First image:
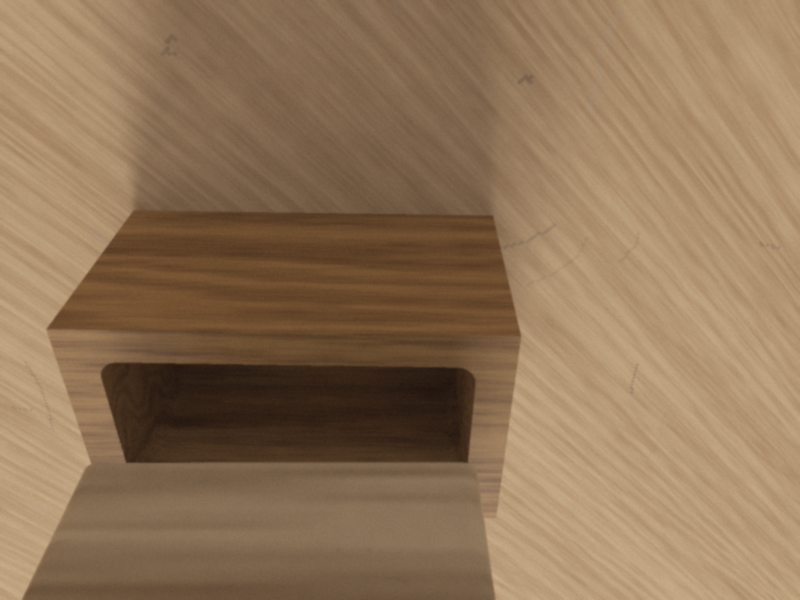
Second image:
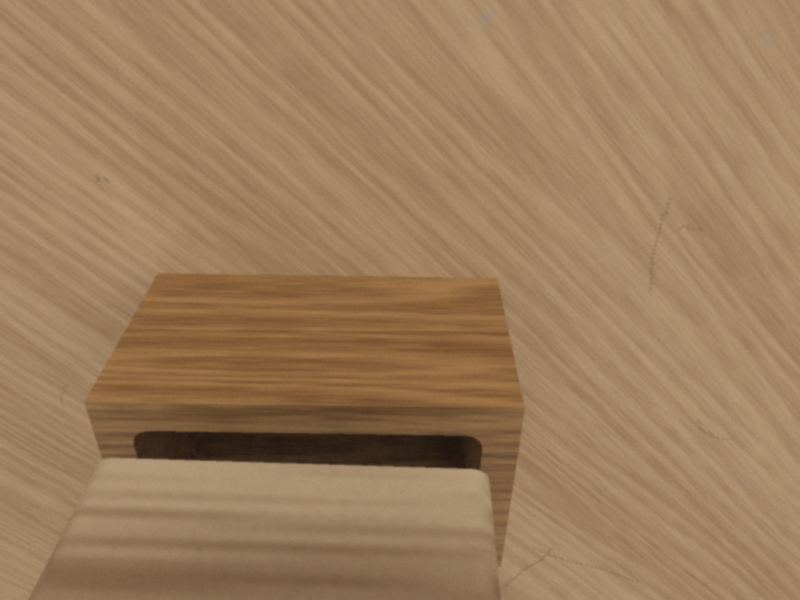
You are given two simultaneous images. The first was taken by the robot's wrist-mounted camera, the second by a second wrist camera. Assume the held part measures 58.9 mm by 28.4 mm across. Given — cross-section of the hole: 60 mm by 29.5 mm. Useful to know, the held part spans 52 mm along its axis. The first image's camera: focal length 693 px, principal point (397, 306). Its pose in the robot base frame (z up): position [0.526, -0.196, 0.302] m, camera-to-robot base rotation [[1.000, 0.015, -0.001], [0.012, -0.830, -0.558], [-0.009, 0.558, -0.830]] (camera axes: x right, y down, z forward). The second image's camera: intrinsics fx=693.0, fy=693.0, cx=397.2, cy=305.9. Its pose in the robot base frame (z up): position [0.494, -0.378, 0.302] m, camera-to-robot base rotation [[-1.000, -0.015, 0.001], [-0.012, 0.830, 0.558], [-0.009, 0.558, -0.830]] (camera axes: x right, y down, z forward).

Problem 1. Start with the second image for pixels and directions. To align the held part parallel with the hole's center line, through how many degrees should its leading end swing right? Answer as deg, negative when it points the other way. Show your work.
Leading end at (297, 525)
10 mm back along its center line: (287, 581)
If it were straight, that would be at (289, 581)
The difference has a component of 1.4 px left
At about 6.81 px/mm, that's 1.4 / 6.81 = 0.2 mm
Its rear end leans asin(0.2 / 10) = 1° that way, so its leading end points right
=> -1
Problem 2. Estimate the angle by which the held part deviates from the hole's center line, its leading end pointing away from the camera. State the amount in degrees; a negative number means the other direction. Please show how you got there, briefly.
If it were straight, the held part would be seen about 52° from end-on
It's seen about 52° from end-on
Its rear end leans 52 - 52 = 0°
=> 0
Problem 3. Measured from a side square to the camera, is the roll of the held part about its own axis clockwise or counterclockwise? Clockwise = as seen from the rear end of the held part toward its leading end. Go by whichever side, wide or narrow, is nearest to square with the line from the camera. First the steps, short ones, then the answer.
Across its leading end, its midline runs from (114, 519) to (483, 531)
Square to the camera, that would run from (110, 496) to (477, 552)
So it's rolled about 11° counterclockwise
=> counterclockwise
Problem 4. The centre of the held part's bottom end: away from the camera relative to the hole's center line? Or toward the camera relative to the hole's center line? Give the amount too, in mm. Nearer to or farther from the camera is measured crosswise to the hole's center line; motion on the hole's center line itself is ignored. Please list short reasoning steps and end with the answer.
The second image: leading end at (297, 525), hole at (311, 492)
The first image: leading end at (287, 525), hole at (293, 433)
Let g be the gap along the axis, d the offset away from the second image's camera, and s the offset to the right in the second image
s ≈ -1.5 mm
In the second image it looks 5.3 mm out along the axis: 0.76 g + 0.65 d = 5.3
In the first image it looks 14.4 mm out along the axis: 0.71 g - 0.71 d + 0.03 s = 14.4
Solving: g = 13.1 mm, d = -7.2 mm
=> toward, 7.2 mm
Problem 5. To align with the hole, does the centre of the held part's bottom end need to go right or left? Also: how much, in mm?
right, 1.5 mm
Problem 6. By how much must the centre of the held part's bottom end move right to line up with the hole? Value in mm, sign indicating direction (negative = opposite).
1.5
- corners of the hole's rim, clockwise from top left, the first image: (96, 362), (477, 367), (464, 494), (134, 489)
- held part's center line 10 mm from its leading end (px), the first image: (279, 580)
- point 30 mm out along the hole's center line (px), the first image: (263, 592)
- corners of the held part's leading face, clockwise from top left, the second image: (93, 456), (490, 469), (476, 585), (132, 573)
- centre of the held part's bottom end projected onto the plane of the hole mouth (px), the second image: (307, 463)
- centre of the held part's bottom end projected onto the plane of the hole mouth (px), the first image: (298, 463)
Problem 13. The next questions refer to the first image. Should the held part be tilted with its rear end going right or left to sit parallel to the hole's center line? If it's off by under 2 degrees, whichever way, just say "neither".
neither
